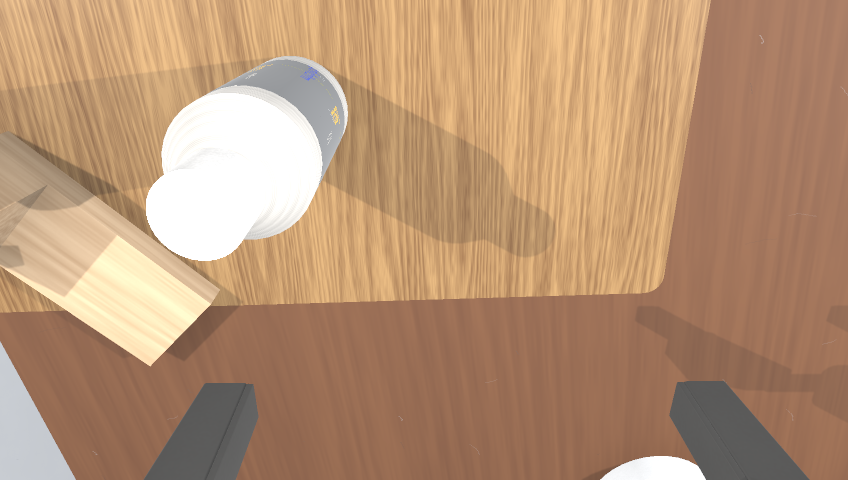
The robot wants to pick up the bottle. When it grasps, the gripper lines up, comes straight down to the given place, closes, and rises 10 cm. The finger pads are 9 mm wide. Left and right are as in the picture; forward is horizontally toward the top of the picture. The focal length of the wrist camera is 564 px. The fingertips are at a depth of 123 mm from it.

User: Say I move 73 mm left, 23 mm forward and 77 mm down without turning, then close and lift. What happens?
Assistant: It's held firmly, and lifts cleanly.

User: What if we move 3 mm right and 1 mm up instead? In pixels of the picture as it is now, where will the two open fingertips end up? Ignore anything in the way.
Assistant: [268, 402] and [686, 400]

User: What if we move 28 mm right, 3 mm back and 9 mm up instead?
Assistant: [382, 441] and [821, 439]

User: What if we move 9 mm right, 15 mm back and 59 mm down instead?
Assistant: [337, 313] and [617, 312]

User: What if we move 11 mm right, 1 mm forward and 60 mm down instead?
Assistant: [339, 267] and [629, 266]

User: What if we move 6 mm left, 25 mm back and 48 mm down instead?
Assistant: [287, 358] and [577, 357]

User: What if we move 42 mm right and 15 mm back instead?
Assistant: [448, 448] and [842, 447]

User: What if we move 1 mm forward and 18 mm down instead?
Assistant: [274, 348] and [643, 347]
